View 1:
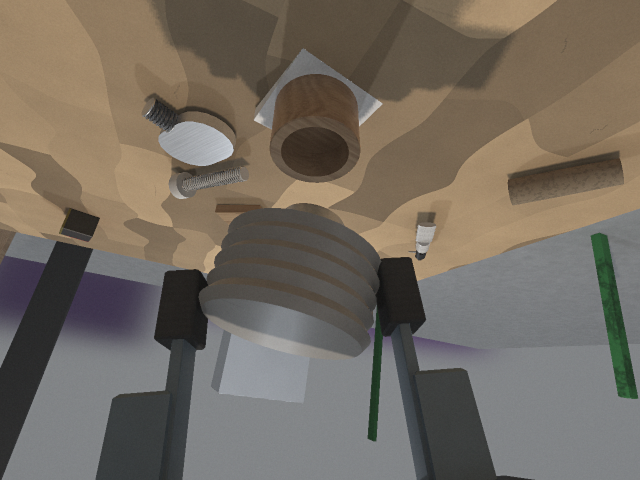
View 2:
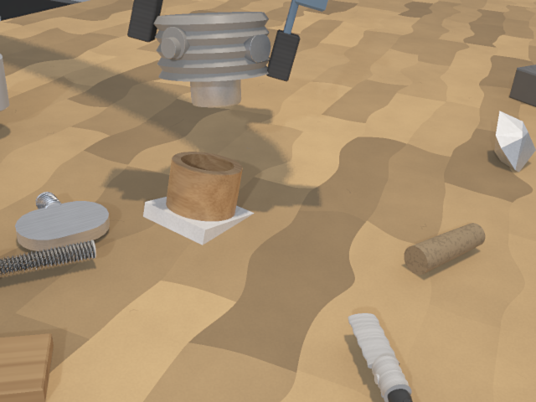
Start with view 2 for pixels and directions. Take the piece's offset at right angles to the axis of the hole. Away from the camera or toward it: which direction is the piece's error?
Toward the camera.
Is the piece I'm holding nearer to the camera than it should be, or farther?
It's nearer than it should be.
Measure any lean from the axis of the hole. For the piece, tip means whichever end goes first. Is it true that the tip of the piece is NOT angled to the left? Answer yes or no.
yes
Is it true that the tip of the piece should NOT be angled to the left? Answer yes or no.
no
